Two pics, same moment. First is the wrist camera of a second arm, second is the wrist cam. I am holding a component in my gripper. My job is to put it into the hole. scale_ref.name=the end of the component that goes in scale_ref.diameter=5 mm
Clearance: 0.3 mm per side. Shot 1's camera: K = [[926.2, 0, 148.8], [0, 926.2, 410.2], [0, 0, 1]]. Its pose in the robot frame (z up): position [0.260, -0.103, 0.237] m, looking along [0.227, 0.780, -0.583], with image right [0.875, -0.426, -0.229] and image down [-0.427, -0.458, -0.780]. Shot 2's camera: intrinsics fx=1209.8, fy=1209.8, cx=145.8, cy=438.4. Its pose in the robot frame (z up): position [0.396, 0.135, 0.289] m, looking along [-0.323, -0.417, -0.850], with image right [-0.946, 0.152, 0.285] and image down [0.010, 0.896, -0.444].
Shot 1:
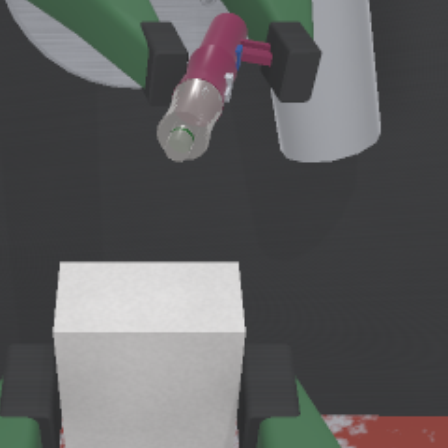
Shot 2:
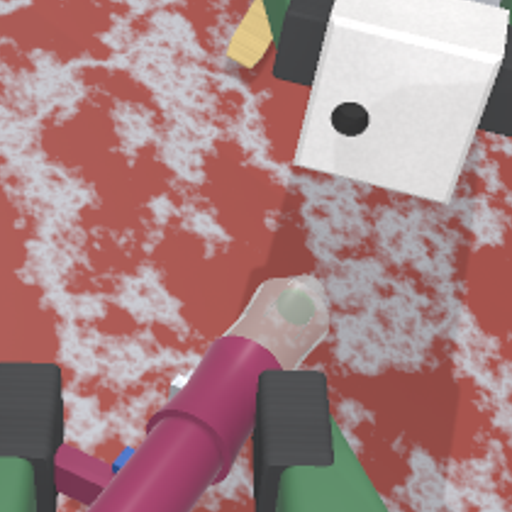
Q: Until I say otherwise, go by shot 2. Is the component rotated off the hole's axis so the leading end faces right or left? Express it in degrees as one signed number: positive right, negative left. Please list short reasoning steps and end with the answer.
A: Leading end at (308, 290)
30 mm back along its center line: (200, 431)
If it were straight, that would be at (262, 454)
The difference has a component of 66.6 px left
At about 8.9 px/mm, that's 66.6 / 8.9 = 7.5 mm
Its tail end leans asin(7.5 / 30) = 14° that way, so its leading end points right
Answer: +14

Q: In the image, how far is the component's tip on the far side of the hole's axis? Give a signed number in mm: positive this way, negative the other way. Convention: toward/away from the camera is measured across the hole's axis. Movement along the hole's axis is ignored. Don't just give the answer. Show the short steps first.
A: Shot 2: leading end at (308, 290), hole at (350, 119)
Shot 1: leading end at (176, 150), hole at (187, 335)
Let g be the gap along the axis, d the offset away from shot 2's camera, and s the offset to the right in shot 2
s ≈ 0.8 mm
In shot 2 it looks 21.8 mm out along the axis: 0.51 g + 0.86 d = 21.8
In shot 1 it looks 35.3 mm out along the axis: 0.69 g - 0.73 d + 0.05 s = 35.3
Solving: g = 47.9 mm, d = -3.0 mm
Answer: -3.0
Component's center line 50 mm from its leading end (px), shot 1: (227, 33)
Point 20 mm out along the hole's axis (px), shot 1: (184, 256)
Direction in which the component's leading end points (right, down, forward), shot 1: [-0.25, 0.71, -0.65]
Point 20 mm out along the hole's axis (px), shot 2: (330, 189)
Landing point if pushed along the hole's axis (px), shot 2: (360, 101)
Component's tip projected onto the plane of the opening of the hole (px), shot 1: (182, 319)

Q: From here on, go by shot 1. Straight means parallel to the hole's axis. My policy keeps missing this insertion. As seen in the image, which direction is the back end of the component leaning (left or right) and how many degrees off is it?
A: Right, 14 degrees

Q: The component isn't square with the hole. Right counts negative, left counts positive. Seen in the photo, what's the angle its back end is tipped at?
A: -14°

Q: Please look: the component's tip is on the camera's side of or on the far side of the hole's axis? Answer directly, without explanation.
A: Camera's side

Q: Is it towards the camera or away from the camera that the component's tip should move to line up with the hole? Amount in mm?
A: Away, 3.4 mm
